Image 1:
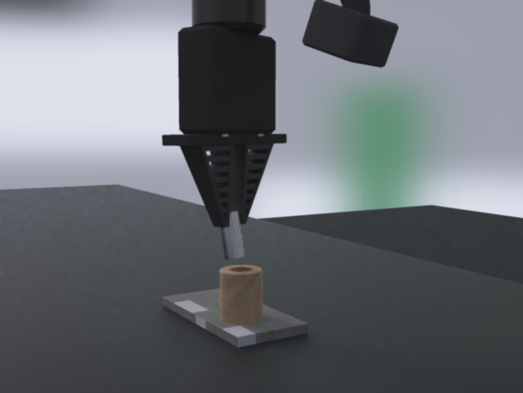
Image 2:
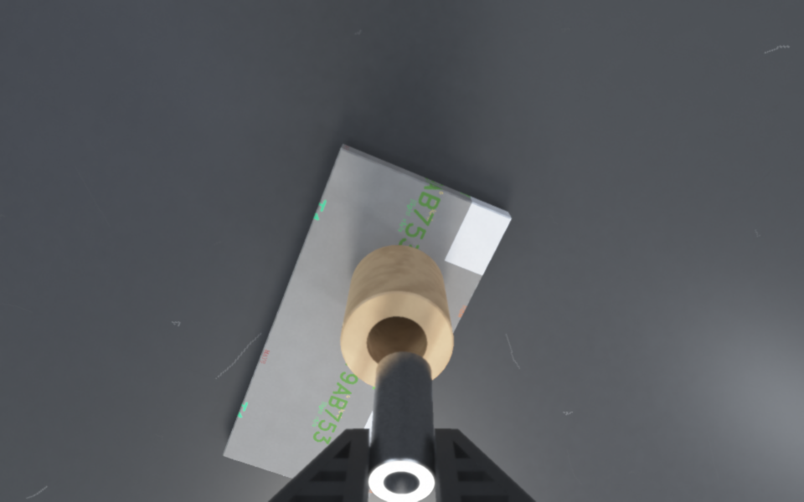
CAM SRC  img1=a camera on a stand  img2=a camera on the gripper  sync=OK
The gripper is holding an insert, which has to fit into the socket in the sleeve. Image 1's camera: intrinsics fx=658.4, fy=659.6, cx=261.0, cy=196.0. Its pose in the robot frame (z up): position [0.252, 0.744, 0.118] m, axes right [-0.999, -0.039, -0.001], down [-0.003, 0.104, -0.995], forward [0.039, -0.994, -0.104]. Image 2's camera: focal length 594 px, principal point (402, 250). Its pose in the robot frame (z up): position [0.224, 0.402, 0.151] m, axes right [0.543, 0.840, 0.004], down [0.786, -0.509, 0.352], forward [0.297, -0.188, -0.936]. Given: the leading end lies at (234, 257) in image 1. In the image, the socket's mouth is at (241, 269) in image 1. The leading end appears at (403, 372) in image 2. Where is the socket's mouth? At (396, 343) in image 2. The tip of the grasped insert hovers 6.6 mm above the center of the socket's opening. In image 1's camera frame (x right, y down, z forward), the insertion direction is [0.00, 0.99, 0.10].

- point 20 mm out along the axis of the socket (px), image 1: (240, 235)
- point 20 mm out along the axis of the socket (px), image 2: (396, 396)
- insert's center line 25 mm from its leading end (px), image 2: (401, 472)
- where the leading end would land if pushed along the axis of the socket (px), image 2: (403, 356)
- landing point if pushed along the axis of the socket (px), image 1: (235, 269)
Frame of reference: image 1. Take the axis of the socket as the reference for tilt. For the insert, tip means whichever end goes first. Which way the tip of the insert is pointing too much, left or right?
It points too much to the right.
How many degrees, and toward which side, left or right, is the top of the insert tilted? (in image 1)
8.4 degrees, left
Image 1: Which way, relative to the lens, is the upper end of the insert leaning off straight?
Away from the lens
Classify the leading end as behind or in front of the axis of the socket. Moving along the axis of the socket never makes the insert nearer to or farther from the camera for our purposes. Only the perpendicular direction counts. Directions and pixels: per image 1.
behind
